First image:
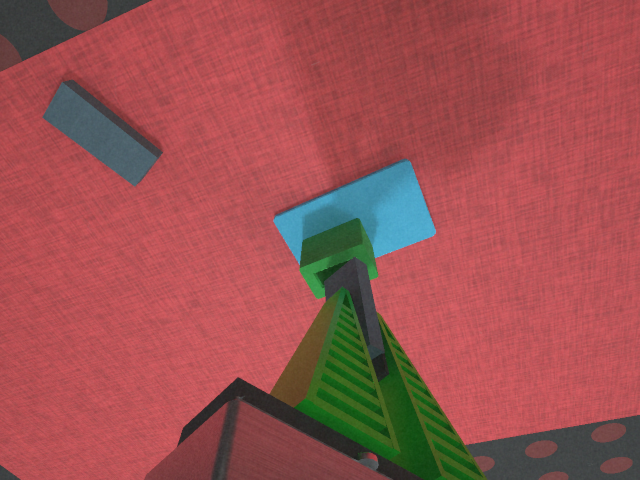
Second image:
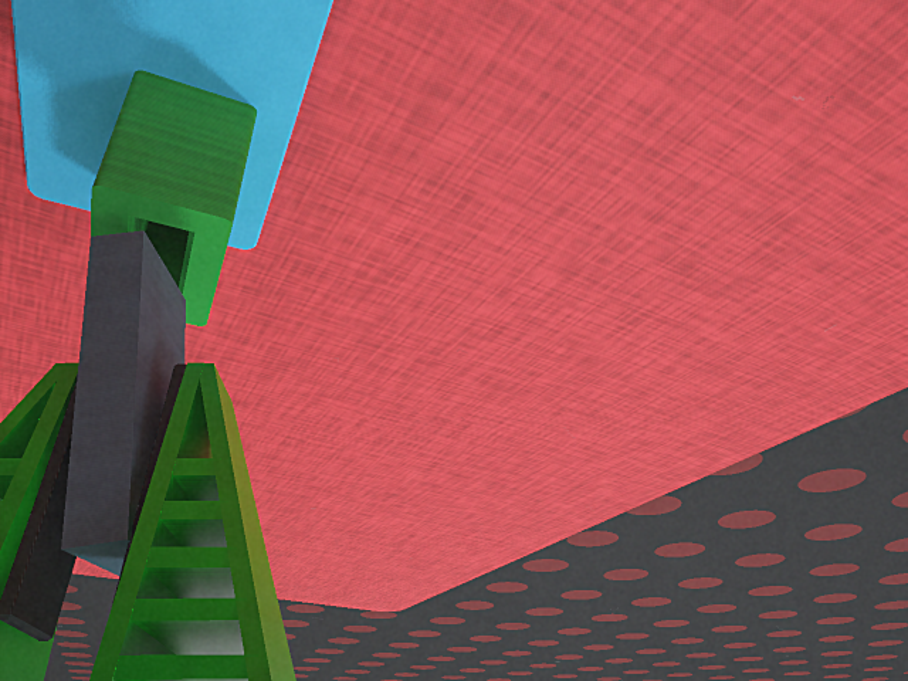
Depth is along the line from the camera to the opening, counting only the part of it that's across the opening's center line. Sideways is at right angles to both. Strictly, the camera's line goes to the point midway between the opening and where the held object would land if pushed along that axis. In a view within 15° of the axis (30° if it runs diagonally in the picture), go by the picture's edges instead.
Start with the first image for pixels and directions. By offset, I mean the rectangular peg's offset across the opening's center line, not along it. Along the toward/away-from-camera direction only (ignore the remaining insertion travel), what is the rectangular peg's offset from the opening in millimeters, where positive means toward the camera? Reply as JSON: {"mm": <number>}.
{"mm": 2.5}

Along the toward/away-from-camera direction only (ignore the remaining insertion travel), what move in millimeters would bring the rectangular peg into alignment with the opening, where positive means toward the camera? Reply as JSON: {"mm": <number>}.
{"mm": -2.5}

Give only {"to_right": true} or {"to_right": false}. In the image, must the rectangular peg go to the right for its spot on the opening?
{"to_right": false}

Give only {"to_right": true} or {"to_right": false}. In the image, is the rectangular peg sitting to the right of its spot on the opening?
{"to_right": true}

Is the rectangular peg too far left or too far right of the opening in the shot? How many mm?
Right, 2.6 mm

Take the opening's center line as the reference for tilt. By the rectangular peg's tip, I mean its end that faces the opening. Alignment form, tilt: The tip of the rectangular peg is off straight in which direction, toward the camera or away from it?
The tip is off straight by 10° toward the camera.

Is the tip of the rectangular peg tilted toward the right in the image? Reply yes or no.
no

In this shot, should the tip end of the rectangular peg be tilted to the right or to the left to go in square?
It should be tilted to the right.

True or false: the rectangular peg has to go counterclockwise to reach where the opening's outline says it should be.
False.
